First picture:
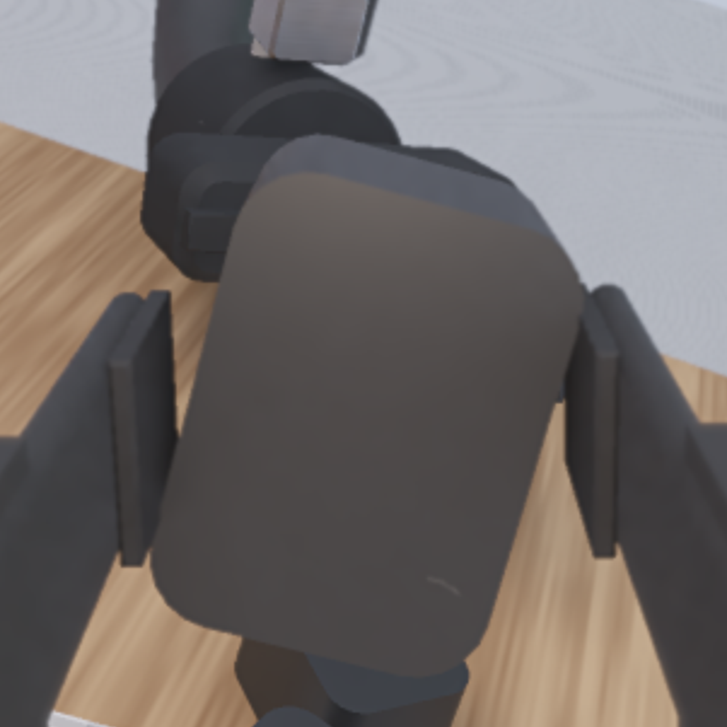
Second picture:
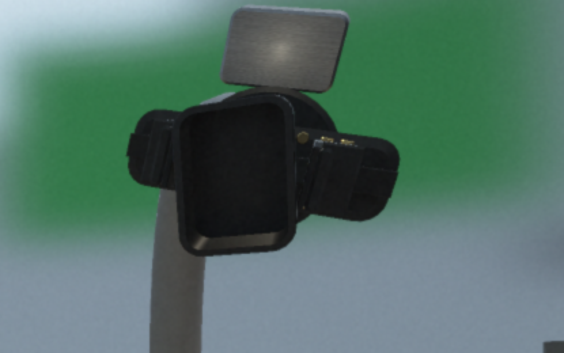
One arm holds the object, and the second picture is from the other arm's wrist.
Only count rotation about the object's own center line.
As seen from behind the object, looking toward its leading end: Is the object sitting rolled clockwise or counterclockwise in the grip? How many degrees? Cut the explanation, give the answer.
16 degrees clockwise

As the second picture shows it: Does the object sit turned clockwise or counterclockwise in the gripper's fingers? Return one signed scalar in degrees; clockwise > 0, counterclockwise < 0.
-16

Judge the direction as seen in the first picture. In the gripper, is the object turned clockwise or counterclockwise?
clockwise

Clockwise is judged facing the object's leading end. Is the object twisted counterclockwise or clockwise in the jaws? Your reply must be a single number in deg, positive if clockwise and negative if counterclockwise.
-16

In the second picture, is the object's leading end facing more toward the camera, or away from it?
toward
